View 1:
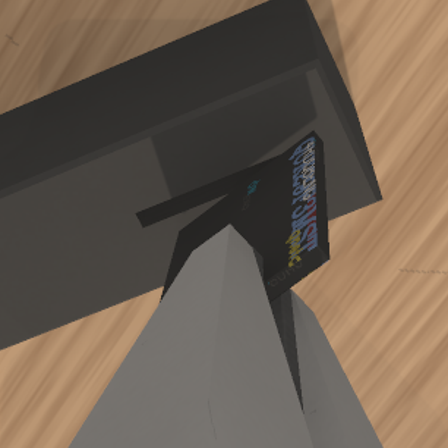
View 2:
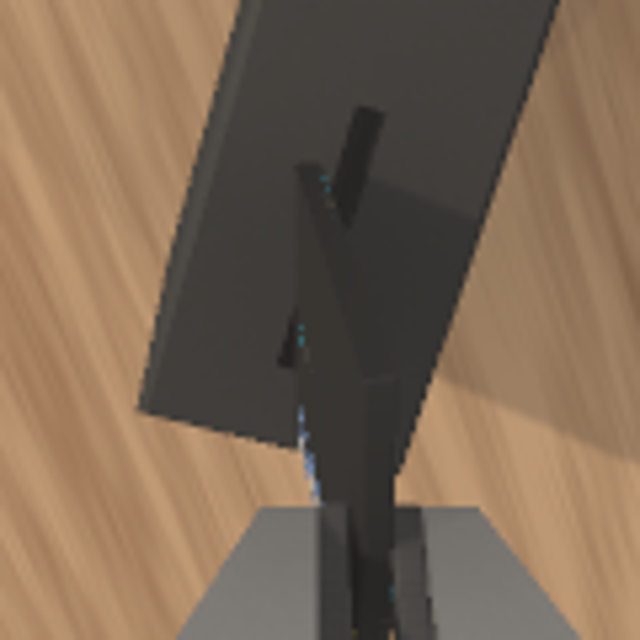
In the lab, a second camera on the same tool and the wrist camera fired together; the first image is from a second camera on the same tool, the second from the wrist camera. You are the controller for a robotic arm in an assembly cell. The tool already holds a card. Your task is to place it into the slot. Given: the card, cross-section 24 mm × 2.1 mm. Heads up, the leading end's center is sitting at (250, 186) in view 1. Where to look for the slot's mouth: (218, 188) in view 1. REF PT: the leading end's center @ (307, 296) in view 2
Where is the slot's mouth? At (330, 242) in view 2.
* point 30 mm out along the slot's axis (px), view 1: (217, 338)
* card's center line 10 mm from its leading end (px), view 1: (245, 220)
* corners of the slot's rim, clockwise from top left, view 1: (135, 213), (295, 148), (302, 163), (143, 228)
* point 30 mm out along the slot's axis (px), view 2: (333, 455)
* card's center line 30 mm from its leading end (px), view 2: (372, 527)
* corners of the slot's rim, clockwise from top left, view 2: (356, 104), (387, 112), (306, 373), (276, 365)
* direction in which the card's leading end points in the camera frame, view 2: [-0.15, -0.27, 0.95]
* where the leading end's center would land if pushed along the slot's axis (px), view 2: (307, 288)
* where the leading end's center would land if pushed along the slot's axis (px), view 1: (249, 180)

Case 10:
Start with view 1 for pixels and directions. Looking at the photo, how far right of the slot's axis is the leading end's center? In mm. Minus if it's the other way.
4

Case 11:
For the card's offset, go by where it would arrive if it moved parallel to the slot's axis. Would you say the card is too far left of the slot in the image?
No

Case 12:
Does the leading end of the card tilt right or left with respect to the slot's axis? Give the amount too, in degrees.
right, 5 deg

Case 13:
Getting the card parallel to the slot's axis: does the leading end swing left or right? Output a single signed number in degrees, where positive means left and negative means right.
5

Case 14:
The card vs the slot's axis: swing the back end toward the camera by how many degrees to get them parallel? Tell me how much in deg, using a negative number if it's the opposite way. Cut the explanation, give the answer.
-7

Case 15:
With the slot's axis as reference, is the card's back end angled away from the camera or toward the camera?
toward

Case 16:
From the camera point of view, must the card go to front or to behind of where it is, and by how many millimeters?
To behind, 1 mm

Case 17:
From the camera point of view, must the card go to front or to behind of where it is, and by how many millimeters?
To behind, 1 mm

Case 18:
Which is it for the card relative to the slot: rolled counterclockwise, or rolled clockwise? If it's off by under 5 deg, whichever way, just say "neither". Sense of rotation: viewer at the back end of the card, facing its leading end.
counterclockwise

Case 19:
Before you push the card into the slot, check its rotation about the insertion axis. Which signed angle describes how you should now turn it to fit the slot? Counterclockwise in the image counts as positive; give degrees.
-16°
